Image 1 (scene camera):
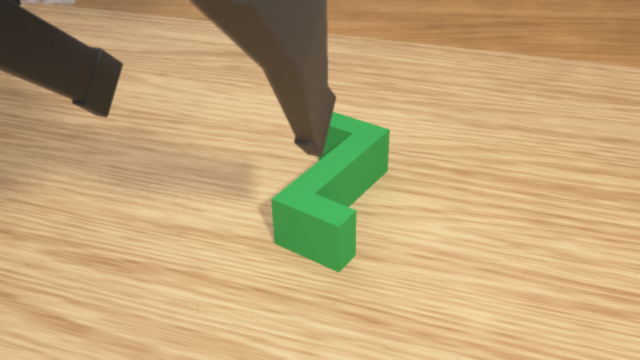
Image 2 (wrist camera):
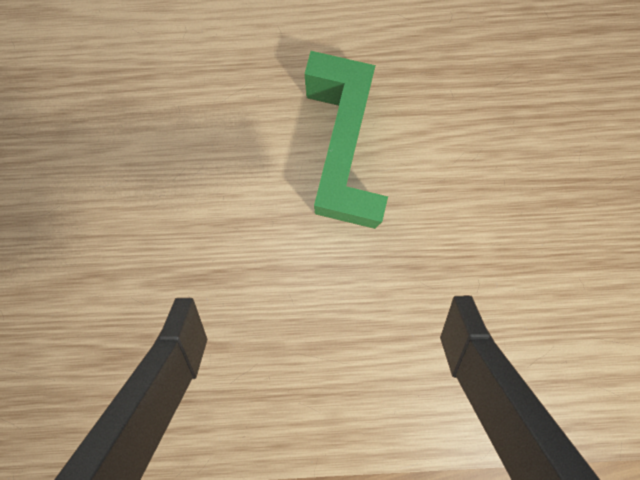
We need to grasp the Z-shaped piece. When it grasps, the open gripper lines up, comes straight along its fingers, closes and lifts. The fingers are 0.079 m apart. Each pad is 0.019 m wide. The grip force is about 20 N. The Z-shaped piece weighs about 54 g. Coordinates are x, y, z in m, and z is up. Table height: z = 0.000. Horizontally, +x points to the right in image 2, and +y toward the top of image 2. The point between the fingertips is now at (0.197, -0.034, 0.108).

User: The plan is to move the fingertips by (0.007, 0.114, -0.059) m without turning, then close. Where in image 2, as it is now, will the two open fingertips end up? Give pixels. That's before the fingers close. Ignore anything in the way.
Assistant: (260, 84) and (411, 82)

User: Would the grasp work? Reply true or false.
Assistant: false
